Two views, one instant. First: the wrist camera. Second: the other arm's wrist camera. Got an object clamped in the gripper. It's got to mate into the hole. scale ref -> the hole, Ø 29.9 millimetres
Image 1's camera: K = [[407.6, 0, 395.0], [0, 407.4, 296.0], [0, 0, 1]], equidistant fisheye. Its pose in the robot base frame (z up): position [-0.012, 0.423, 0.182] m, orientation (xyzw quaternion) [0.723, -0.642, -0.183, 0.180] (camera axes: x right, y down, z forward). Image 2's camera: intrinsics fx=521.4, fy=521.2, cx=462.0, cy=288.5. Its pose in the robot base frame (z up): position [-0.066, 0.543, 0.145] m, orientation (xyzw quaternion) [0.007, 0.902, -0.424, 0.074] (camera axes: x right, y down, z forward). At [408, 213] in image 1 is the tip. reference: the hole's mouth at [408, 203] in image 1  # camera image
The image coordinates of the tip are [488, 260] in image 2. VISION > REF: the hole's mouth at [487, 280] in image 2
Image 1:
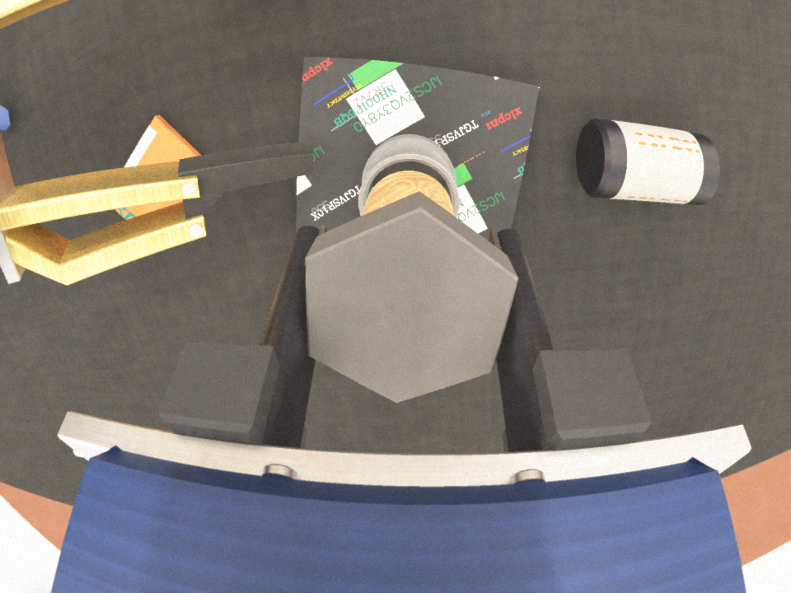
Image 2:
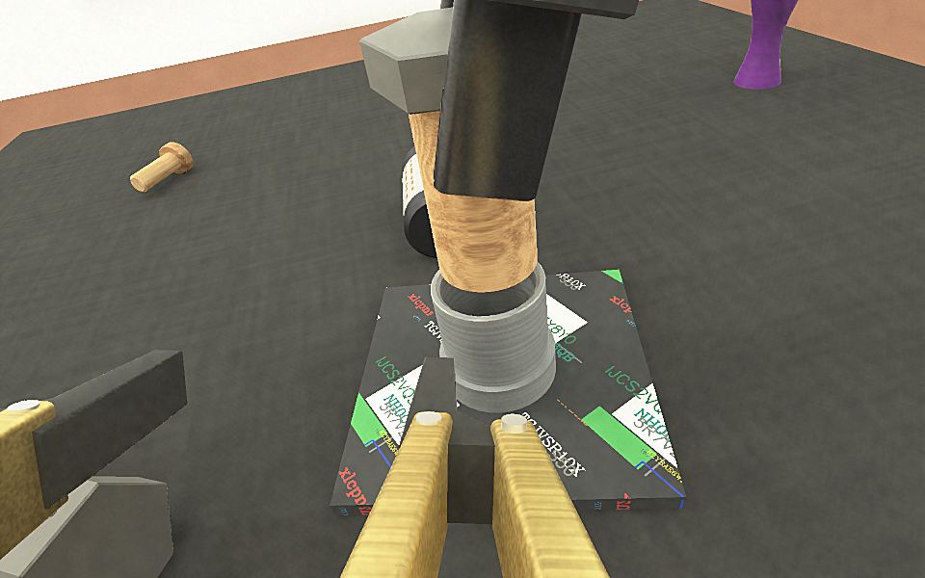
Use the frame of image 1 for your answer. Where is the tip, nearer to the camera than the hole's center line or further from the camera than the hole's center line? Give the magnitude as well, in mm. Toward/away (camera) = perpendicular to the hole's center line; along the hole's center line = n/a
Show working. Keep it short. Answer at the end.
Image 1: tip at [408, 213], hole at [408, 203]
Image 2: tip at [488, 260], hole at [487, 280]
Let g be the gap along the axis, d the offset away from image 1's camera, and s the offset to the right in image 1
s ≈ -0.1 mm
In image 1 it looks 3.2 mm out along the axis: 0.29 g + 0.96 d = 3.2
In image 2 it looks 5.8 mm out along the axis: 0.78 g + 0.01 d + 0.62 s = 5.8
Solving: g = 7.5 mm, d = 1.1 mm
Final answer: 1.1 mm further
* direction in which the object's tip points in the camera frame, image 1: [0.03, -0.50, 0.86]
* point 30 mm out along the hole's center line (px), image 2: [474, 194]
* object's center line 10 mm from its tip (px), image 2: [484, 232]
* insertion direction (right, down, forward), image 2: [0.14, 0.77, 0.63]
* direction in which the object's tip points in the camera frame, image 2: [0.13, 0.77, 0.63]
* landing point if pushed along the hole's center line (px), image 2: [490, 280]
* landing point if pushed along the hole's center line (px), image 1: [408, 206]
